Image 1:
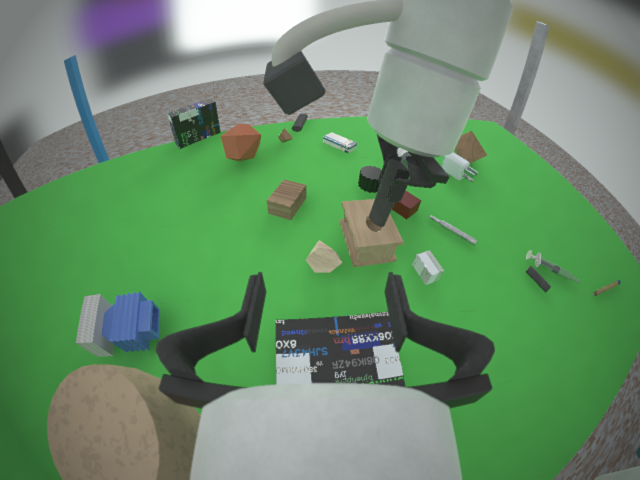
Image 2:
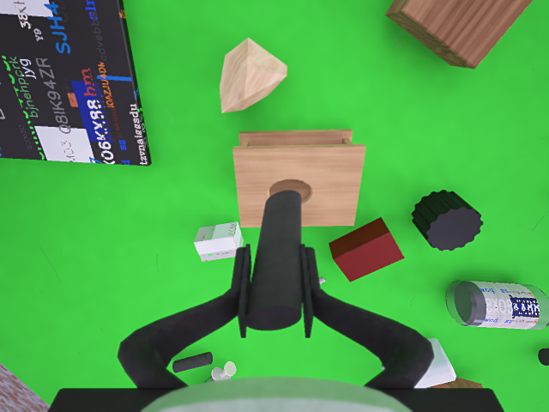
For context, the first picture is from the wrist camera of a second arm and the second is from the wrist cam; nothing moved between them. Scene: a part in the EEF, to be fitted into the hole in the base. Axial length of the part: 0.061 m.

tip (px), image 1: [376, 219]
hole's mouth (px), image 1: [373, 223]
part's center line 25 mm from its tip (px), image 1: [384, 199]
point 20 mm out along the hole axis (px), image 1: [377, 207]
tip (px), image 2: [283, 201]
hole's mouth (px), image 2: [289, 193]
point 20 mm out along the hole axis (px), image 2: [292, 214]
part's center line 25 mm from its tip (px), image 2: [279, 237]
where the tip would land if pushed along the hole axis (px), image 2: [282, 193]
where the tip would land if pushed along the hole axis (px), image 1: [375, 226]

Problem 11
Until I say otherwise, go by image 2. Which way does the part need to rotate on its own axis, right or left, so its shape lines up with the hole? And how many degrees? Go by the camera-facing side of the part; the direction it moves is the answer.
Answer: 25.5 degrees right

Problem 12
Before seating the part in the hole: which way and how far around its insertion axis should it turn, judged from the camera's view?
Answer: clockwise 25.5°

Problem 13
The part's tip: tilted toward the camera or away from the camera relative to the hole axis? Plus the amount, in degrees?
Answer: 3.7 degrees toward

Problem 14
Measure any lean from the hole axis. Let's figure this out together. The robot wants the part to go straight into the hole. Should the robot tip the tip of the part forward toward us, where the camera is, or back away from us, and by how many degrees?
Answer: Back away from us, 3.7 degrees.

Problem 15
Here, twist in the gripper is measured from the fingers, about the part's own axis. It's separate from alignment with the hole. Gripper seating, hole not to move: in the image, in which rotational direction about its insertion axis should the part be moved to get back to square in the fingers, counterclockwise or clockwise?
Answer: Clockwise

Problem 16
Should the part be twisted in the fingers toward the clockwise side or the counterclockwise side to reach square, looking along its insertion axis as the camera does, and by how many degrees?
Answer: the clockwise side, 27.0 degrees

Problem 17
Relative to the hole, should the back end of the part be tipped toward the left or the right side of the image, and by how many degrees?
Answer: Toward the right side, 4.8 degrees

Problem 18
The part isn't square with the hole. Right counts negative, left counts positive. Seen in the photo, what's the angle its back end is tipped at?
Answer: 4.8°

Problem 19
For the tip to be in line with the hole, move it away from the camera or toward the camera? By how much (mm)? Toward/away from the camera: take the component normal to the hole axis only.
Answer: 0 mm

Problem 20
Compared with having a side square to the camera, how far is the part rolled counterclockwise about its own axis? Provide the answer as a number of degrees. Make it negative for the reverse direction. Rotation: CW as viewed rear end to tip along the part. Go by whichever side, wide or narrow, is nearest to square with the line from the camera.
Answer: 30.4
